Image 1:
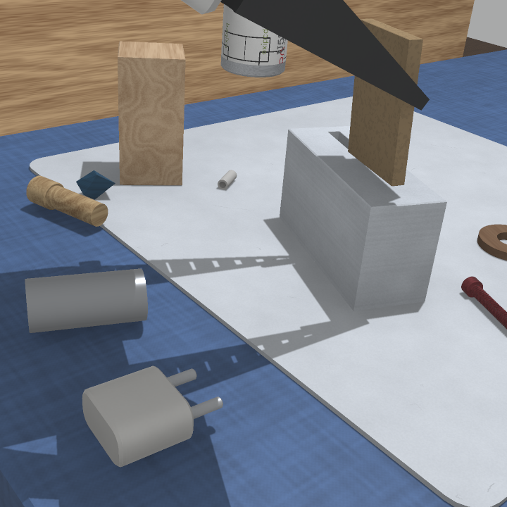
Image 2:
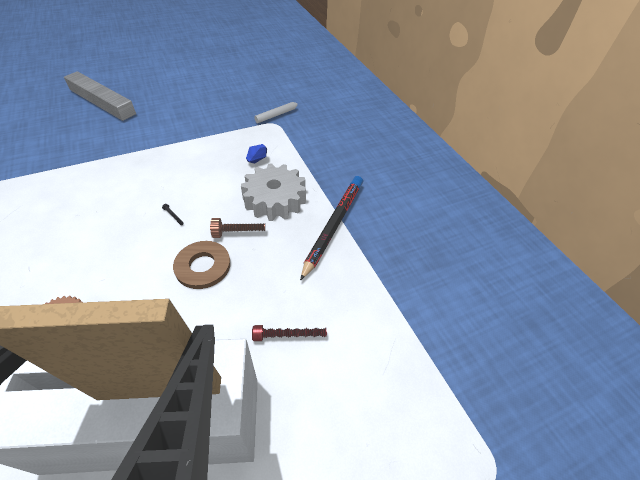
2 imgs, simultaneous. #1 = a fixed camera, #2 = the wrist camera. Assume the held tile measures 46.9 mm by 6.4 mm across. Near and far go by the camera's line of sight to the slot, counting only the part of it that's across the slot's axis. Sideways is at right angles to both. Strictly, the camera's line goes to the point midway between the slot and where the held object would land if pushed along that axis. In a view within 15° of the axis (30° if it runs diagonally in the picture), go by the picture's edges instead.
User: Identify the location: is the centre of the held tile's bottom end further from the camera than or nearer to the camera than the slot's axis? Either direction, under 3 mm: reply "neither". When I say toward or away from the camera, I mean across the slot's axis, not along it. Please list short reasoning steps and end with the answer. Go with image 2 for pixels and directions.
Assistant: Image 2: leading end at (160, 388), slot at (70, 379)
Image 1: leading end at (374, 167), slot at (351, 146)
Let g be the gap along the axis, d the offset away from image 2's camera, and s the offset downward in image 2
s ≈ -17.8 mm
In image 2 it looks -26.9 mm out along the axis: 0.57 g + 0.82 d + 0.07 s = -26.9
In image 1 it looks -8.4 mm out along the axis: 0.94 g + 0.34 d + 0.05 s = -8.4
Solving: g = 4.4 mm, d = -34.4 mm
=> Nearer
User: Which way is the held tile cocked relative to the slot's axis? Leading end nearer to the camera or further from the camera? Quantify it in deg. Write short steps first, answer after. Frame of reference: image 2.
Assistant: Leading end at (160, 388)
50 mm back along its center line: (101, 337)
If it were straight, that would be at (110, 330)
The difference has a component of 1.5 px further from the camera
At about 2.89 px/mm, that's 1.5 / 2.89 = 0.5 mm
Its back end leans asin(0.5 / 50) = 1° that way, so its leading end points nearer to the camera
=> Nearer, 1 deg
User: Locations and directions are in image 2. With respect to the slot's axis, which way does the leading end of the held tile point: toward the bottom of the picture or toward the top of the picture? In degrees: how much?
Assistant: Up, 3 deg
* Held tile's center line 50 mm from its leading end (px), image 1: (385, 62)
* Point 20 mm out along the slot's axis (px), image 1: (357, 110)
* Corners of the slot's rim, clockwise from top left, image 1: (327, 131), (339, 130), (378, 163), (366, 164)
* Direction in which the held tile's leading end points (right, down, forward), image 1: [-0.03, 0.89, 0.46]
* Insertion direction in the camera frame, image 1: [-0.07, 0.87, 0.49]
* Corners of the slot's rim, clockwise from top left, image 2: (13, 373), (132, 368), (128, 385), (4, 391)
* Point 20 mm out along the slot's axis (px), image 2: (44, 360)
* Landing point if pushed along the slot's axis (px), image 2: (163, 392)
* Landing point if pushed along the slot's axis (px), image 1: (373, 176)
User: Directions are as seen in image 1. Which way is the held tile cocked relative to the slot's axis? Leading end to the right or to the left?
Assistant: Right
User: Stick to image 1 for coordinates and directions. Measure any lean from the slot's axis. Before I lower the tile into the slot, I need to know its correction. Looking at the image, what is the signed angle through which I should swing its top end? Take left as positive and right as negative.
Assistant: -3°
